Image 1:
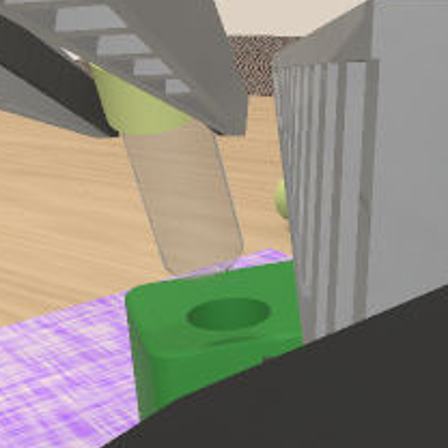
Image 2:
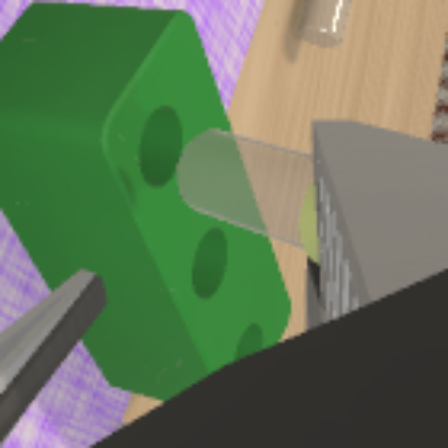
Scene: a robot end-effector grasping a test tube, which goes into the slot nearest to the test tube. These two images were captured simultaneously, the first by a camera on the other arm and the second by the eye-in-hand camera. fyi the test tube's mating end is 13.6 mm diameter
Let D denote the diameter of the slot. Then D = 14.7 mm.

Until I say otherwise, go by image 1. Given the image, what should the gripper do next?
Swing the test tube's tail end 8° right and 19° to the far side, pivoting on its tip. Move the test tube 3.2 mm right and 8.1 mm to the far side. Then slide it straight in.
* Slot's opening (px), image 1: (228, 313)
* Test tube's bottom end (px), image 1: (203, 255)
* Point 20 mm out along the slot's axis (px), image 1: (217, 202)
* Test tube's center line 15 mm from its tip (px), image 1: (182, 181)
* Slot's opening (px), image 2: (161, 146)
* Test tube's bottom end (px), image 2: (206, 169)
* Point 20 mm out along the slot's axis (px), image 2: (263, 162)
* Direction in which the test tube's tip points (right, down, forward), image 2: [-0.64, -0.17, 0.75]
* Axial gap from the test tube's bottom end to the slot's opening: 13.8 mm
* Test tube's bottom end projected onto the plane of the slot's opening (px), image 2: (134, 158)
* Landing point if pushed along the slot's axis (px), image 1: (211, 333)
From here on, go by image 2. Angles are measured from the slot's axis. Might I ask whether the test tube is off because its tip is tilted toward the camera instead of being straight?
No
